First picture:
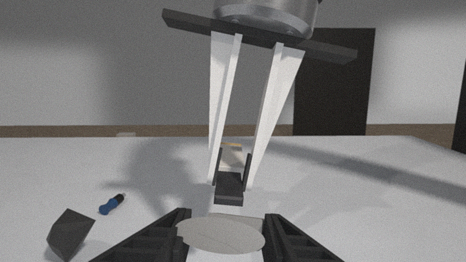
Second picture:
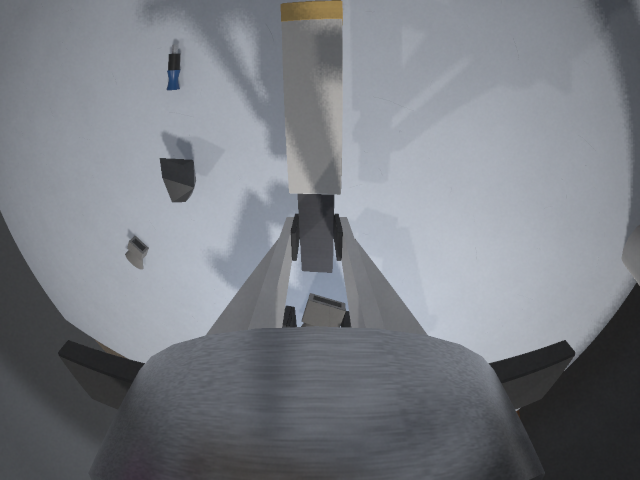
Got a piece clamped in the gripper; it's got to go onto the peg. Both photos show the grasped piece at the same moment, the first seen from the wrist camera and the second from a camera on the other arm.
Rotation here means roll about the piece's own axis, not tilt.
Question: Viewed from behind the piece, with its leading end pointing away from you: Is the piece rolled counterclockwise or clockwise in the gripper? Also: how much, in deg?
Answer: 3.2 degrees clockwise
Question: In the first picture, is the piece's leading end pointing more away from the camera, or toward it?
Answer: away
